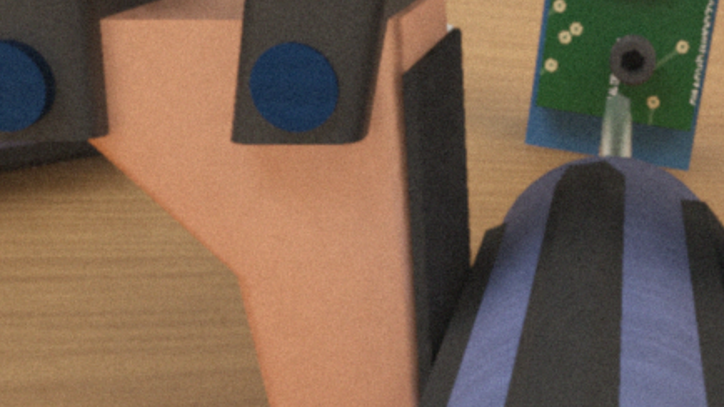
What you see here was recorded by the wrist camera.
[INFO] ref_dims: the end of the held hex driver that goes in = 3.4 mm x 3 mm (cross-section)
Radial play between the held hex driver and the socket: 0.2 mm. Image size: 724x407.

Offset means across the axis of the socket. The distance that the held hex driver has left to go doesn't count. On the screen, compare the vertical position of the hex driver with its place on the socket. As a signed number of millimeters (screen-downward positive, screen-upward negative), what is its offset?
+2.3 mm
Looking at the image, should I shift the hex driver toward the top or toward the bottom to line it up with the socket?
Shift it toward the top of the image.
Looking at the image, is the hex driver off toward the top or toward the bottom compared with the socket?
It's off toward the bottom of the image.
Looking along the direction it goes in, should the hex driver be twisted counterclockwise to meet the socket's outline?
No.
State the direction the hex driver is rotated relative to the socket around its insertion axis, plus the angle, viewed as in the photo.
counterclockwise, 9°
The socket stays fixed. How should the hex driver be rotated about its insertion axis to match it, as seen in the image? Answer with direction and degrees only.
clockwise 9 degrees
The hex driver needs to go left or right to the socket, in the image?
Right
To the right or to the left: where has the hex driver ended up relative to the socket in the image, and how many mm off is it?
To the left, 1.6 mm
